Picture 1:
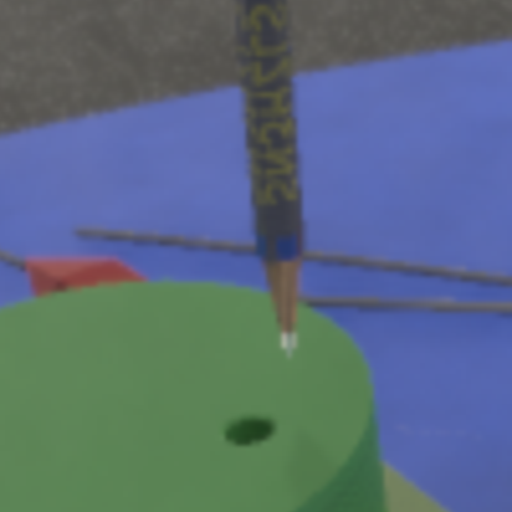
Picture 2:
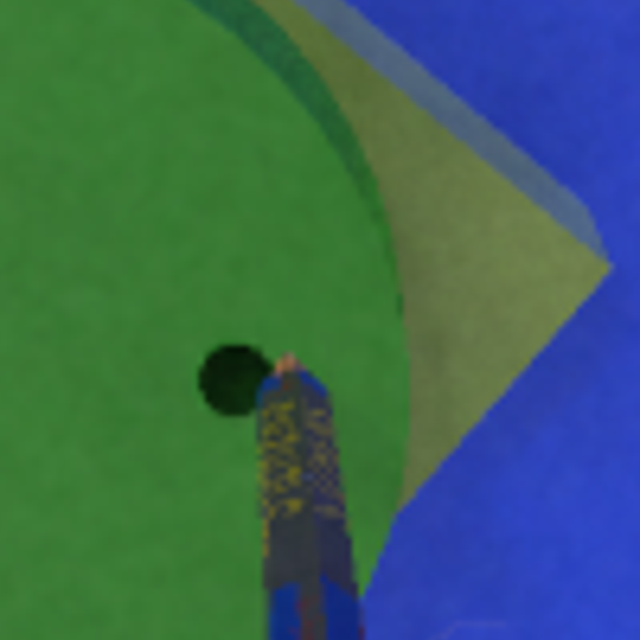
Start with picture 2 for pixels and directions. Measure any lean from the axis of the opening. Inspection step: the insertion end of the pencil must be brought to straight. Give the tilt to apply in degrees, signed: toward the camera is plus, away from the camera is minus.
2°

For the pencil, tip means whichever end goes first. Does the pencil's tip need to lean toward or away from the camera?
It needs to lean toward the camera.

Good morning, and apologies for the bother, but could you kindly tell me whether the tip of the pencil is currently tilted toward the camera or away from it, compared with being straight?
Away

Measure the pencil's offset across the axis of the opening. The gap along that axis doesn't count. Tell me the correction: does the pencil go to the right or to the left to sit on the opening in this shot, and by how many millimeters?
To the left, 5.1 millimeters

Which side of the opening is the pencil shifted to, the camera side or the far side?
The camera side, 6.6 mm.

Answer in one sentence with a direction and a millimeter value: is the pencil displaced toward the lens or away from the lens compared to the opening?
It is displaced 6.6 mm toward the lens.

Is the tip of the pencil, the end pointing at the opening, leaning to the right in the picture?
No
